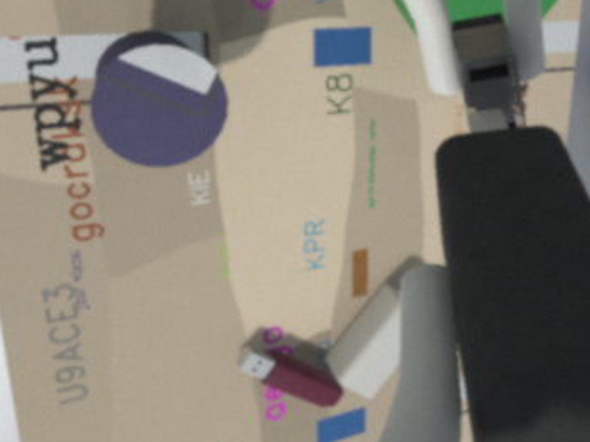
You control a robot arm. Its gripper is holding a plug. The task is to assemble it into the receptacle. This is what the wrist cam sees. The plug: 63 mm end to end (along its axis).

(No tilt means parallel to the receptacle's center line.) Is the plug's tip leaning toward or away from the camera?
It's leaning toward the camera.

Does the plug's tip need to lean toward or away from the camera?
It needs to lean away from the camera.

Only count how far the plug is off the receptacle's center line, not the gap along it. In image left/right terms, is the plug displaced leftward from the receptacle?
Yes

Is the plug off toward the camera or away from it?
away

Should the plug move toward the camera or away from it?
toward

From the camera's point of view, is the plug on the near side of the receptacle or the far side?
The far side.

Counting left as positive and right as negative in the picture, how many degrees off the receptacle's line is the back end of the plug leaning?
-3°

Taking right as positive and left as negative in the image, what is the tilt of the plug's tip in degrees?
-3°

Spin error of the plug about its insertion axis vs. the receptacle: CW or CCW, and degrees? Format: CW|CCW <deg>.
CW 6
